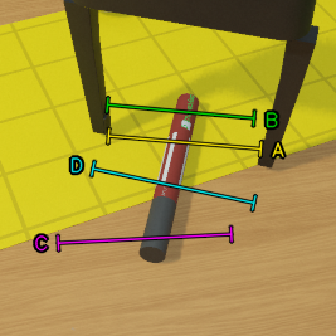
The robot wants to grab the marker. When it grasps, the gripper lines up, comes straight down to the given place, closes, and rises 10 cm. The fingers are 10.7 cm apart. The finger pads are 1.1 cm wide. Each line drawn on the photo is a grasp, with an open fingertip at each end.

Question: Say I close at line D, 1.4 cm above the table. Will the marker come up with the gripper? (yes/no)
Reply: no
